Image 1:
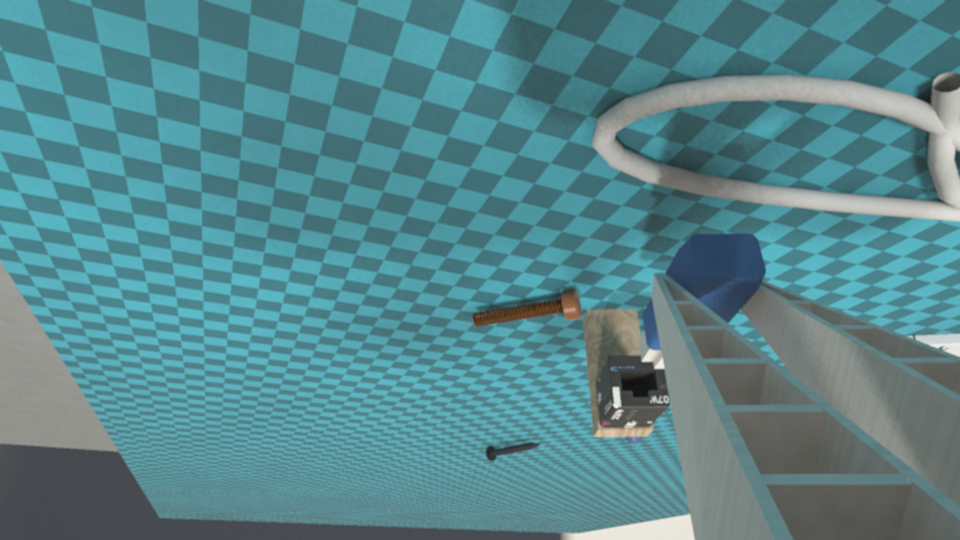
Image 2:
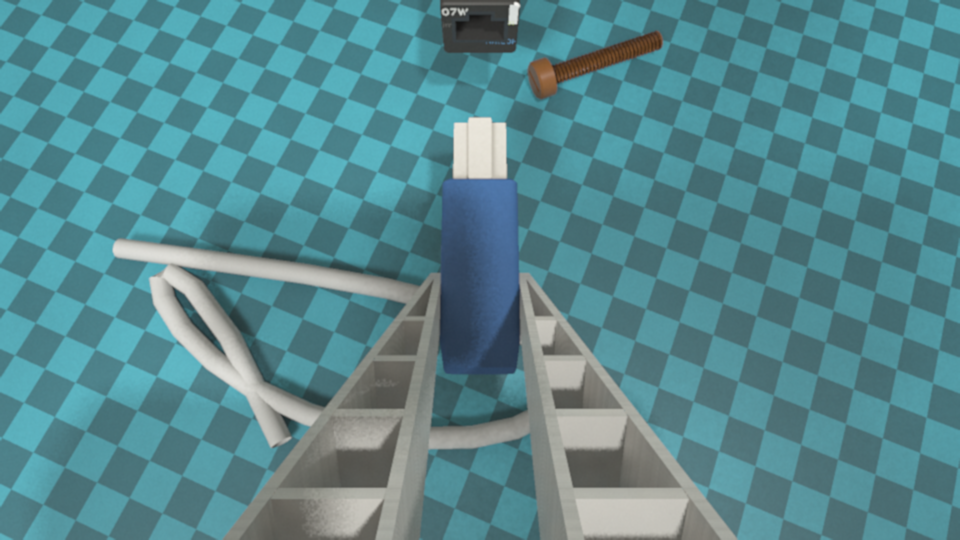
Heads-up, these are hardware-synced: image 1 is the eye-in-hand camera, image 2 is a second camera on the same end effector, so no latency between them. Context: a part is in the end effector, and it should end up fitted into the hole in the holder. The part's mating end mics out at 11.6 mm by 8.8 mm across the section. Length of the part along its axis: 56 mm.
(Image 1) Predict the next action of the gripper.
It's lined up and straight, so push it straight in.

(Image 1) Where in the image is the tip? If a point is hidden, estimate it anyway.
[659, 350]

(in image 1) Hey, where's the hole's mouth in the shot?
[638, 380]

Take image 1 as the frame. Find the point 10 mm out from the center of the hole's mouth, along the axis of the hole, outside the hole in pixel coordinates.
[645, 370]

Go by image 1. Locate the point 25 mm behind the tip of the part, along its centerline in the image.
[685, 315]

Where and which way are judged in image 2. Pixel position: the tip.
[480, 129]

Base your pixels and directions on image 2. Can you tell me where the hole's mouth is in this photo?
[480, 30]

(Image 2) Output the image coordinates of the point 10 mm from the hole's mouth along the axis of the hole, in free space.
[480, 65]

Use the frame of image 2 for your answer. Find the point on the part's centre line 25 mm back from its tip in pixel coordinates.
[480, 230]

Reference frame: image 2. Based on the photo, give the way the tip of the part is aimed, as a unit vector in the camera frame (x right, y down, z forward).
[0.00, -0.96, 0.29]

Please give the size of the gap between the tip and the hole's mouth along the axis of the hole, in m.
0.0275

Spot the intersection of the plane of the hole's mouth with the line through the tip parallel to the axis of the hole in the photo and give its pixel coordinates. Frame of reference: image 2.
[480, 30]

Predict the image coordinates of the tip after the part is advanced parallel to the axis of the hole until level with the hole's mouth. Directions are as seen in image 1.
[638, 380]
